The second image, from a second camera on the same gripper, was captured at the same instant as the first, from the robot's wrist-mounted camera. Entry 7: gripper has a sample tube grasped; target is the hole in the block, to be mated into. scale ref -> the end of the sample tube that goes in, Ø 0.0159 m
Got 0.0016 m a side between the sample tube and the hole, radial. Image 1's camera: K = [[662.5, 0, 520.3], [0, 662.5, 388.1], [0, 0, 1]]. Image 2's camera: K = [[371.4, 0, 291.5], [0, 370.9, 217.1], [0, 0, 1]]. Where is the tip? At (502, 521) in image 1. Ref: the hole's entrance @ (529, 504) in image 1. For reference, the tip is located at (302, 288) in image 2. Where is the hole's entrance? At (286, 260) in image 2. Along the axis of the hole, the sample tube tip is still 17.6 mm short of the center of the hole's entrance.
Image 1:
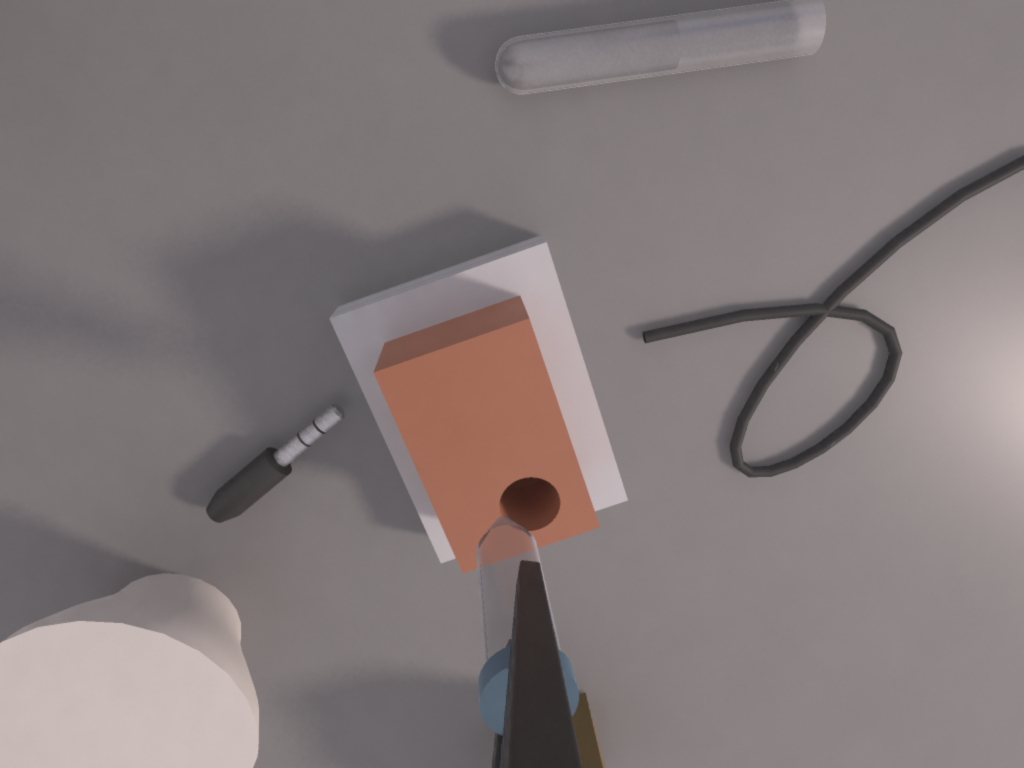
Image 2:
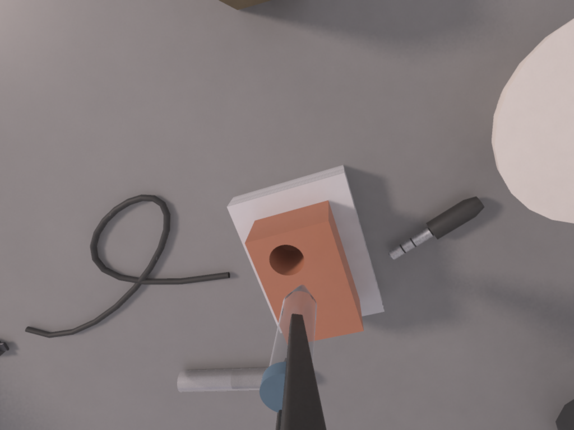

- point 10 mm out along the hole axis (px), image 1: (533, 521)
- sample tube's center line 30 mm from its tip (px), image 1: (512, 589)
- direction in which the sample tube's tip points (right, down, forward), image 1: [-0.11, -0.35, 0.93]
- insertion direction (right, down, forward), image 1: [-0.09, -0.35, 0.93]
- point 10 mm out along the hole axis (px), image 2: (284, 270)
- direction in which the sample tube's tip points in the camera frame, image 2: [0.11, -0.39, 0.91]
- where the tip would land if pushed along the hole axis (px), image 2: (304, 269)
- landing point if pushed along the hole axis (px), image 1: (499, 491)

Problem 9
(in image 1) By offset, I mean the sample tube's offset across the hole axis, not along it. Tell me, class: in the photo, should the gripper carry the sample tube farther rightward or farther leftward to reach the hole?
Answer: It should carry it farther rightward.

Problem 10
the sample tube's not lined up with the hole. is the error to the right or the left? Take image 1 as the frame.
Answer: to the left

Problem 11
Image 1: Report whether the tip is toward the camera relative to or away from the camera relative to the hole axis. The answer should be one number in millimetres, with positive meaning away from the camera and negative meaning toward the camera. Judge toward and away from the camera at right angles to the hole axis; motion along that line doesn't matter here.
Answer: -6

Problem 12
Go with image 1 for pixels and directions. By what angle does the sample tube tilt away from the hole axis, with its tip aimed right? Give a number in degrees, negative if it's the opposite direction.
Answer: -1

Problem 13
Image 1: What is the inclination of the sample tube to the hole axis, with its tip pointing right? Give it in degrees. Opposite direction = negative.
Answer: -1

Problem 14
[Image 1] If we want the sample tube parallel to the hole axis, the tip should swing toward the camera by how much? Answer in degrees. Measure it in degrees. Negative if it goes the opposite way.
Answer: 0
